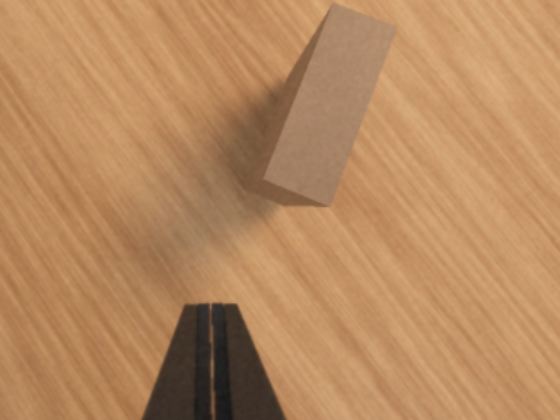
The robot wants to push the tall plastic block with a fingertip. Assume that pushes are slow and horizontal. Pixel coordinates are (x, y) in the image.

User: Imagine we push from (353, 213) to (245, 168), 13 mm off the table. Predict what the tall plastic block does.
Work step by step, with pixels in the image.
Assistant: In the image, it goes mostly left.
The center of mass is at (303, 125). Projected to the push's height, it's at (288, 137).
The push's line passes below the center of mass.
Pushing left, below the center of mass, turns it clockwise.
Answer: It slides, and turns clockwise by about 45° (seen from above).
